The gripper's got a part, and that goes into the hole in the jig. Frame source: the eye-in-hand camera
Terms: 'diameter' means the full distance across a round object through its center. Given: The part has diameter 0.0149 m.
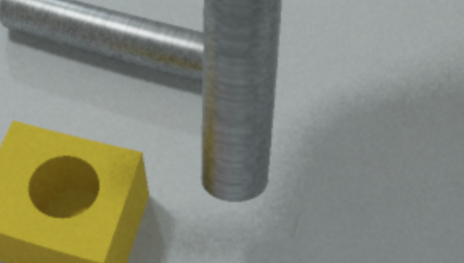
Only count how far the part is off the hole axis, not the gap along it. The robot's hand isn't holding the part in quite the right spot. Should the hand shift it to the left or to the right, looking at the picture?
It should shift it to the left.

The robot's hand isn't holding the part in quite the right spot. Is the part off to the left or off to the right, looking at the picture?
It's off to the right.

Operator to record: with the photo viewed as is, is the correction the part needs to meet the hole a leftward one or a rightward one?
Leftward

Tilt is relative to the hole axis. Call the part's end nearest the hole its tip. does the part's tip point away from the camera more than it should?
no

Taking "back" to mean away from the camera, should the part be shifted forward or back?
back

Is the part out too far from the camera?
No

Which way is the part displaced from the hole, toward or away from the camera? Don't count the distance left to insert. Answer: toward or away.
toward

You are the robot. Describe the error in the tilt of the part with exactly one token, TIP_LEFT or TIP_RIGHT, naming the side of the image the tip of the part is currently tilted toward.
TIP_LEFT
